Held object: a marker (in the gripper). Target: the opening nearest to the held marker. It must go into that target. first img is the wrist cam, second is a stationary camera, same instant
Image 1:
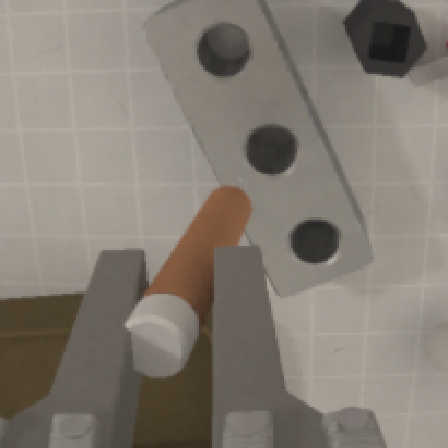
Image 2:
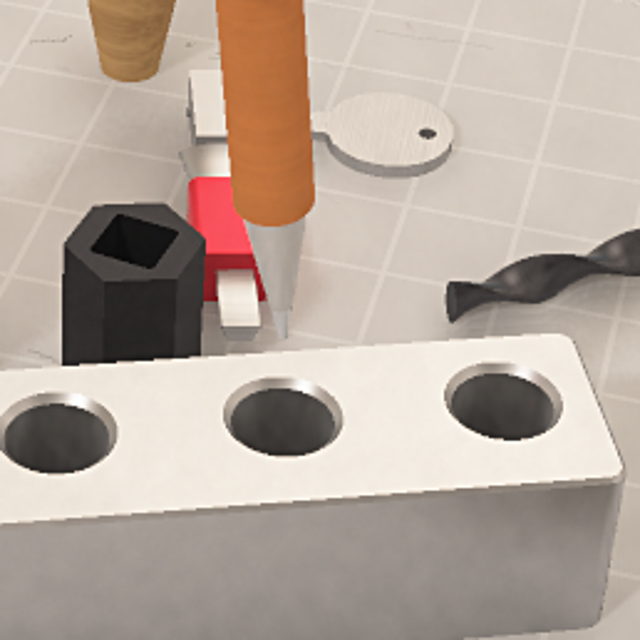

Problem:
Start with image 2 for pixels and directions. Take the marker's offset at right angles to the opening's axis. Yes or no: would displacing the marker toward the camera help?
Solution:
No

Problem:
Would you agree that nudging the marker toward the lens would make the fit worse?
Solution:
Yes

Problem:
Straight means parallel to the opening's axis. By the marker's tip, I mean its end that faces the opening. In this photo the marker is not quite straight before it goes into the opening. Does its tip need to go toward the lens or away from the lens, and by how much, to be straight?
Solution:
Toward the lens, 4°

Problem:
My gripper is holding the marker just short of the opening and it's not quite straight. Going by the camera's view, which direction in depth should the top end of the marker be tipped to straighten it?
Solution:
Away from the camera

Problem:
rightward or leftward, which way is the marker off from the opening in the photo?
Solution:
leftward

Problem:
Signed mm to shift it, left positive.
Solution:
-1 mm

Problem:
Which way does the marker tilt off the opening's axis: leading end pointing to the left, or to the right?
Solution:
right

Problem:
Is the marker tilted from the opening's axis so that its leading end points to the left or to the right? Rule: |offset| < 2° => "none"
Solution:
right
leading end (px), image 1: (244, 178)
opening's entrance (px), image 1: (271, 152)
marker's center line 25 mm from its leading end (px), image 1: (231, 202)
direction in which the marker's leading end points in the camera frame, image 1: [0.15, -0.22, 0.96]
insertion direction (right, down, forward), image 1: [0.05, -0.31, 0.95]
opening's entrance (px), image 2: (283, 416)
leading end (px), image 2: (283, 336)
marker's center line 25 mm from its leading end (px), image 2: (275, 221)
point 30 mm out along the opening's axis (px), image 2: (293, 278)
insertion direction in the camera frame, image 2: [-0.05, 0.81, 0.58]
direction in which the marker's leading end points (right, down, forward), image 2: [0.06, 0.77, 0.64]
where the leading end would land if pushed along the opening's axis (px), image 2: (275, 447)
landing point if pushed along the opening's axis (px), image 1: (247, 154)

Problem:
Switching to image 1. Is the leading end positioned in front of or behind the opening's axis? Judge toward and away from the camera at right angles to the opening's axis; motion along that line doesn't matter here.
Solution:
behind

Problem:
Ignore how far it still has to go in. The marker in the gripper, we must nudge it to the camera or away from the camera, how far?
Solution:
To the camera, 2 mm.

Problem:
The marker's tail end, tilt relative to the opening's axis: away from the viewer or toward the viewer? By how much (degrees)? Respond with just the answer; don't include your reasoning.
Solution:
4° toward

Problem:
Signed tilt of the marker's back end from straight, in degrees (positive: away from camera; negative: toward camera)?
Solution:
-4°
